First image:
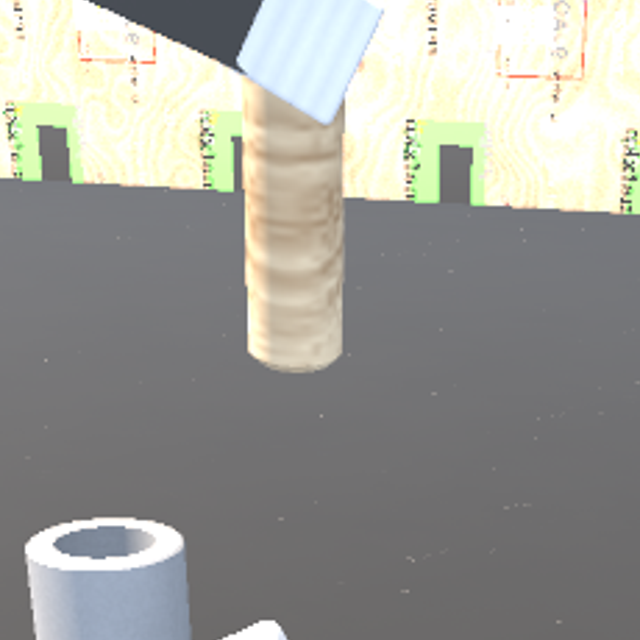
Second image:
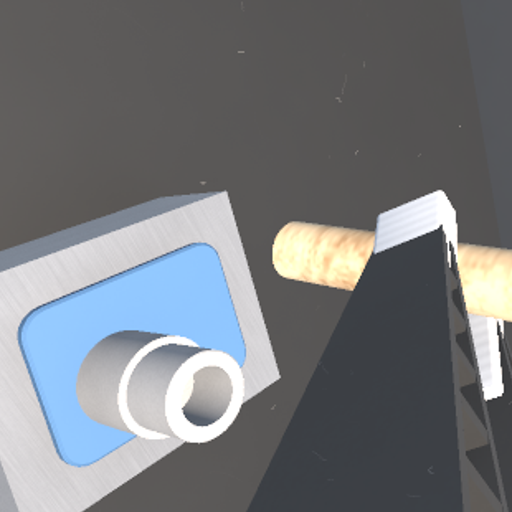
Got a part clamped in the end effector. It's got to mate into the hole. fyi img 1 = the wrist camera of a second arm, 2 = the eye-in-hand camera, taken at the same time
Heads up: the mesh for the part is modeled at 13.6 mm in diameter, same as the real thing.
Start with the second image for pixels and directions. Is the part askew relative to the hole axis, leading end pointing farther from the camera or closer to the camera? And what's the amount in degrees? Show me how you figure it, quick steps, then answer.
If it were straight, the part would be seen about 39° from end-on
It's seen about 46° from end-on
Its rear end leans 46 - 39 = 7° farther from the camera, so its leading end points closer to the camera
=> 7 deg closer
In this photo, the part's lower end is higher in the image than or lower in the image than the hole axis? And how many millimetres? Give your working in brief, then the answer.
Leading end at [289, 249], hole at [207, 395]
Gap along the axis ≈ 19.7 mm
Pushed straight in, it lands at [239, 249]
Its miss has a component of 149.0 px up in the image
Scale that way ≈ 4.14 px/mm
Offset = 149.0 / 4.14 = 36.0 mm
=> 36.0 mm higher
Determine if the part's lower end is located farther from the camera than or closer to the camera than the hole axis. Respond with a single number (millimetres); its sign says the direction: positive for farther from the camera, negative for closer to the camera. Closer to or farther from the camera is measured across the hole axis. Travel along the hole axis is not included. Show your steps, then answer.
The second image: leading end at [289, 249], hole at [207, 395]
The first image: leading end at [295, 357], hole at [105, 541]
Let g be the gap along the axis, d the offset away from the second image's camera, and s the offset downward in the second image
s ≈ -36.0 mm
In the second image it looks 7.7 mm out along the axis: 0.57 g + 0.81 d + 0.14 s = 7.7
In the first image it looks 25.0 mm out along the axis: 0.95 g - 0.25 d - 0.19 s = 25.0
Solving: g = 19.6 mm, d = 1.9 mm
=> 1.9
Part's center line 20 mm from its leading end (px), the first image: [294, 217]
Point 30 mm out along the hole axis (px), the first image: [84, 316]
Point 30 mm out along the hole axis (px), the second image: [287, 413]
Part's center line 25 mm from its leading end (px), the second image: [371, 262]
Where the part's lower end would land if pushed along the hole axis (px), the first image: [299, 489]
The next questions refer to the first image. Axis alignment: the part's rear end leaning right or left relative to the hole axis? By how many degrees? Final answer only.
0 deg
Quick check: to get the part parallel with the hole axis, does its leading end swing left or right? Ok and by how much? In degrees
0 deg
